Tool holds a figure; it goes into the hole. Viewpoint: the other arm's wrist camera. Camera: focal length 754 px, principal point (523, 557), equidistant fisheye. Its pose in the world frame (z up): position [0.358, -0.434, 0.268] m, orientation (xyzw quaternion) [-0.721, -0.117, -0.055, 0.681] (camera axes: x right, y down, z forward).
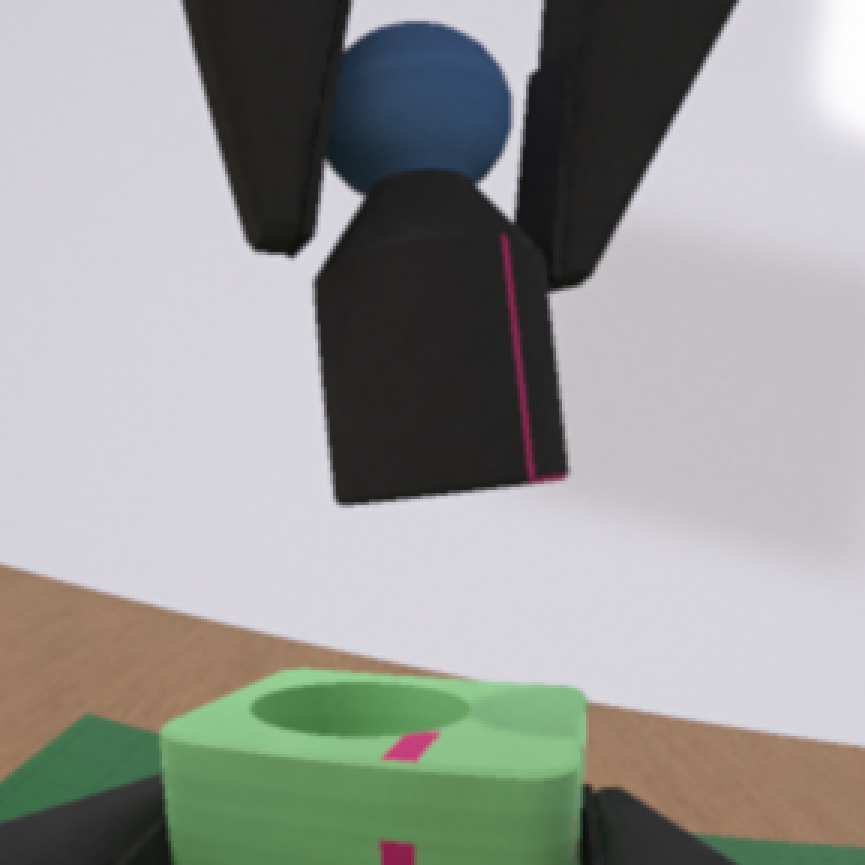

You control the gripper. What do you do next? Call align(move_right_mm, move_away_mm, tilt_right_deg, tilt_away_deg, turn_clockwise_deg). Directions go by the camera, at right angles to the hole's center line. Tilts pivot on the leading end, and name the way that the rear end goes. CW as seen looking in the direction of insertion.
align(-8.3, 9.1, 8, 3, 0)
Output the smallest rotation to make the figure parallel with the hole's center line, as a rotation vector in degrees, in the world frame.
[-4, 8, -1]
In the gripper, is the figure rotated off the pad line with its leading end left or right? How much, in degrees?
8.8° right
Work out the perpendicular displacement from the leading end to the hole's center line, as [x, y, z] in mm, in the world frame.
[-10.0, 6.7, -2.2]
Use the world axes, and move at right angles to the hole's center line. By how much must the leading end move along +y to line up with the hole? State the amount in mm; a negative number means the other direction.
6.7
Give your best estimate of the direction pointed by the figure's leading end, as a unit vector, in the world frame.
[0.34, 0.08, -0.94]
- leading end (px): (452, 491)
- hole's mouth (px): (360, 705)
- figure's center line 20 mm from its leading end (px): (427, 265)
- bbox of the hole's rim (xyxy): [250, 682, 470, 737]
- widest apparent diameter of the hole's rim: 220 px
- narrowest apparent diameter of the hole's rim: 55 px
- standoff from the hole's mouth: 21.0 mm
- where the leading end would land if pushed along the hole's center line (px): (448, 731)
